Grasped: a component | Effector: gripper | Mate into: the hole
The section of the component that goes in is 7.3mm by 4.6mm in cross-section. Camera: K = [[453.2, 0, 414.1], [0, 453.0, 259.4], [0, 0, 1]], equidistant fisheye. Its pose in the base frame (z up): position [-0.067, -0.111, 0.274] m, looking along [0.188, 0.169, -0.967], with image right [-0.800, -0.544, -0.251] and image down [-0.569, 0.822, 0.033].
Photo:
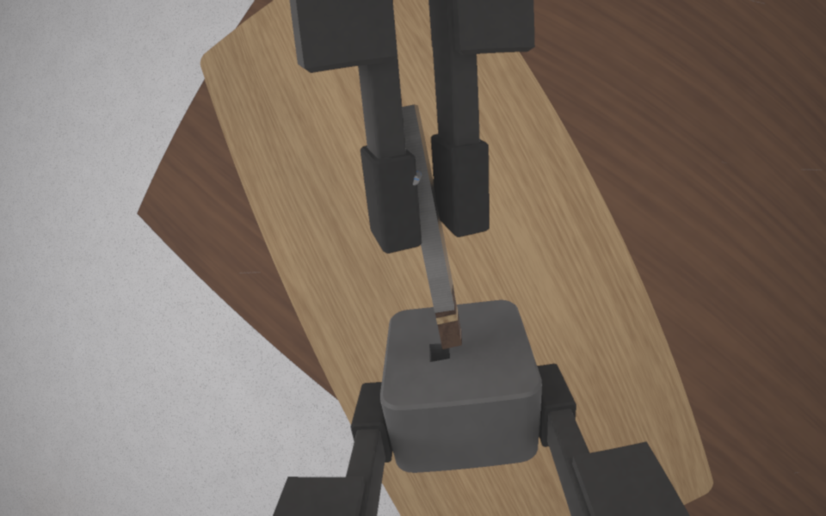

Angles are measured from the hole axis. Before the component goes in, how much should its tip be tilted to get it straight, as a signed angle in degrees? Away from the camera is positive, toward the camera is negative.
+7°
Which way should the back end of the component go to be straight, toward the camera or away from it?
Toward the camera, by 7°.
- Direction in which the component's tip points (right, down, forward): [0.20, 0.94, 0.29]
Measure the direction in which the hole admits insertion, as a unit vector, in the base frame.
[-0.54, 0.74, -0.41]
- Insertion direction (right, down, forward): [0.13, 0.90, 0.42]
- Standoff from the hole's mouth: 3.0 mm
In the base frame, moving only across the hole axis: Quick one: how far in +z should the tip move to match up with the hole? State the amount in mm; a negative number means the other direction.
0.5
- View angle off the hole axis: 53°
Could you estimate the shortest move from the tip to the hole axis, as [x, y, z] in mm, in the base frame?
[2.6, 2.2, 0.5]
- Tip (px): (452, 340)
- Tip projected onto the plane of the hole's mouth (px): (453, 350)
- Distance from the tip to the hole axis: 3.4 mm
